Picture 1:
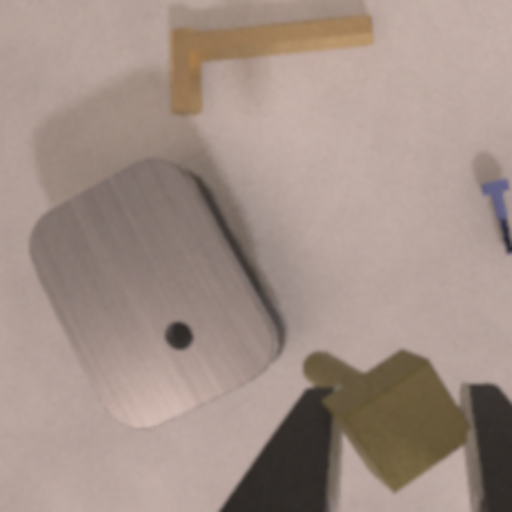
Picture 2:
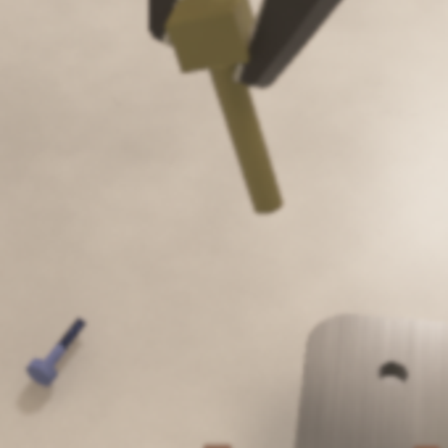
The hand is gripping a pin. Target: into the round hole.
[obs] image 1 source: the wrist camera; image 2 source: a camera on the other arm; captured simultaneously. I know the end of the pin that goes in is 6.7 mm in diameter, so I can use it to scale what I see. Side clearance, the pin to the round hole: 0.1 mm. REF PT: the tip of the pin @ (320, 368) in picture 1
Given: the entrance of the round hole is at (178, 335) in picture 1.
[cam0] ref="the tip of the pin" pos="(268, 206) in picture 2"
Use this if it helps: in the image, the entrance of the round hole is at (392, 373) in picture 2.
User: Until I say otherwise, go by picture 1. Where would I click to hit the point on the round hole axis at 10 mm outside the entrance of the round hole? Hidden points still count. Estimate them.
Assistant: (165, 340)
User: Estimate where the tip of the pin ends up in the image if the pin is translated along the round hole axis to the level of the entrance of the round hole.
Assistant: (333, 347)
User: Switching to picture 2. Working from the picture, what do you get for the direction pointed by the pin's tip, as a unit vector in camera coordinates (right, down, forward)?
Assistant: [0.21, 0.74, 0.63]
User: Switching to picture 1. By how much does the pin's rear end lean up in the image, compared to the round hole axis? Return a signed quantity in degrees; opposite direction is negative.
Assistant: -1
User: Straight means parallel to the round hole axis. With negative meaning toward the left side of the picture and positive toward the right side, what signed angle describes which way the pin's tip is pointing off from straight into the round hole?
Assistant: -20°
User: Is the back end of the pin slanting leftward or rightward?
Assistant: It slants rightward.
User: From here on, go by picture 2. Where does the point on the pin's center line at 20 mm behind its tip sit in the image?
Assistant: (241, 120)
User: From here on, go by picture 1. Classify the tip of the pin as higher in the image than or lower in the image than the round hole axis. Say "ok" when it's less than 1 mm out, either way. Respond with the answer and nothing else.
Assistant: ok
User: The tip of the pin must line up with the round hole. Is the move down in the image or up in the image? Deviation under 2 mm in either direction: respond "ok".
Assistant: ok
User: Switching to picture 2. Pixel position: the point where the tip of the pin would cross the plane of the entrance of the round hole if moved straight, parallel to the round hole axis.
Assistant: (269, 298)
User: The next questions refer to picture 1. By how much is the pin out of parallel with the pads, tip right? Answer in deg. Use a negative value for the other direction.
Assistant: -20
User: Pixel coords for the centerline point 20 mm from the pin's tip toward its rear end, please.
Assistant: (353, 390)
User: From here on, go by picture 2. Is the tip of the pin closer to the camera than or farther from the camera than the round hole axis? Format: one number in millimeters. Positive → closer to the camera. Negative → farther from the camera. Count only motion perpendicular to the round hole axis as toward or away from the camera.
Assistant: -19.5
